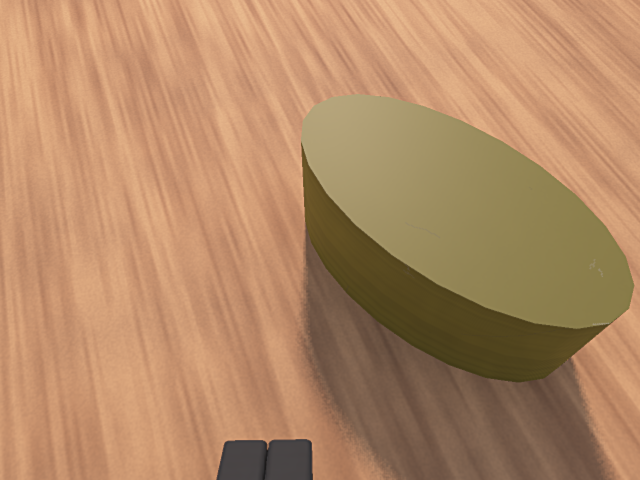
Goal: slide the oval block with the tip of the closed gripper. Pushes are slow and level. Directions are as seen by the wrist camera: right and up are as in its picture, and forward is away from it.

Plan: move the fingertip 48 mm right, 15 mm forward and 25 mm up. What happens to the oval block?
It slides, and turns counterclockwise by about 20° (seen from above).
